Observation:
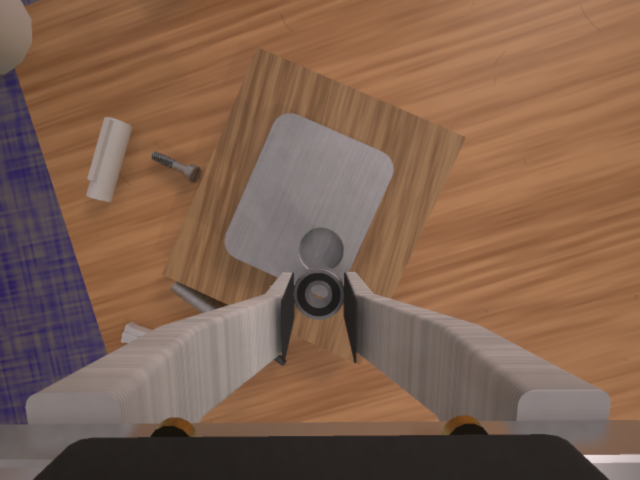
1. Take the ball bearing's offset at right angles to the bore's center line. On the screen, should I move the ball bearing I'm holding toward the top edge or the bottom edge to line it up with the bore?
top
